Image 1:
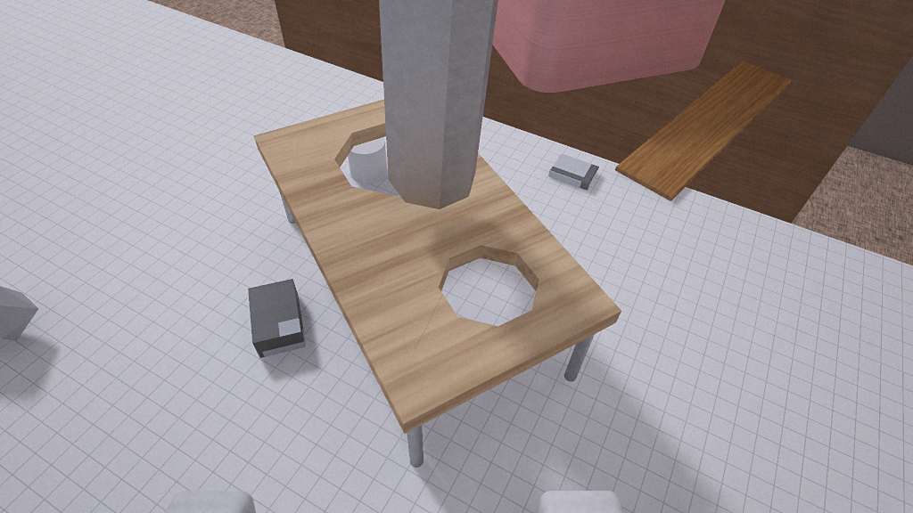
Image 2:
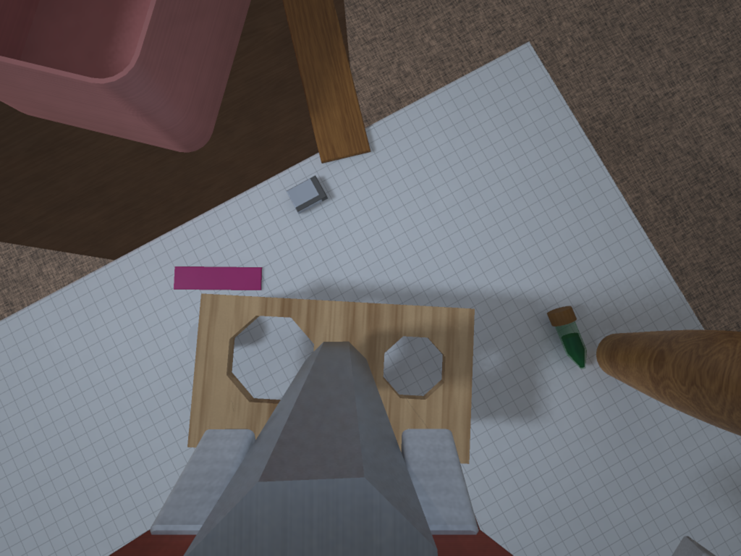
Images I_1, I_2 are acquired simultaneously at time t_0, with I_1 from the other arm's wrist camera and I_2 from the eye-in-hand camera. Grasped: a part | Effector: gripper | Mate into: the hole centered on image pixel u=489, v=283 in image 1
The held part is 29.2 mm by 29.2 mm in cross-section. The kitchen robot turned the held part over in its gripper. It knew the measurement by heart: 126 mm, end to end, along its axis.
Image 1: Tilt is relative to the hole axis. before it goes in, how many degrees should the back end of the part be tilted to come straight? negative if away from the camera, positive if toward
-4°
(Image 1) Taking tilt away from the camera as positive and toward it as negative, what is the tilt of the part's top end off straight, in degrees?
-4°
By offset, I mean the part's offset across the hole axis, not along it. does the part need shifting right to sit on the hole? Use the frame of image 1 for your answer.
yes
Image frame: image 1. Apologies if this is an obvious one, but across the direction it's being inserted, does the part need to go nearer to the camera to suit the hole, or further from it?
nearer
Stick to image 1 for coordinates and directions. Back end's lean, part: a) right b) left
a
